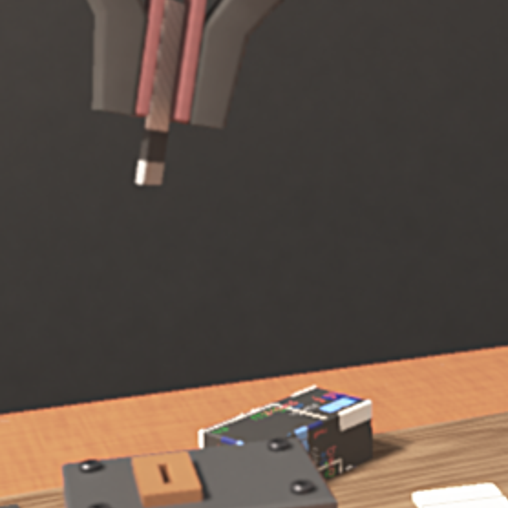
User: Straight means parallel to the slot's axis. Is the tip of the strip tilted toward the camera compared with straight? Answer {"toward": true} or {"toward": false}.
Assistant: {"toward": true}
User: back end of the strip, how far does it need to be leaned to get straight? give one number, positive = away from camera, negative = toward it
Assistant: -9°
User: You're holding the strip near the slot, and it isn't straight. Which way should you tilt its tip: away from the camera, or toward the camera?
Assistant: away
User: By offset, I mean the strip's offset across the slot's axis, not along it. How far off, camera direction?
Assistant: 4.5 mm too far from the camera.
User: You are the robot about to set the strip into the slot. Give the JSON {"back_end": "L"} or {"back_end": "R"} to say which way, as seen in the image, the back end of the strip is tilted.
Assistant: {"back_end": "R"}
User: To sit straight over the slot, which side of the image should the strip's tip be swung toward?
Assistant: Right
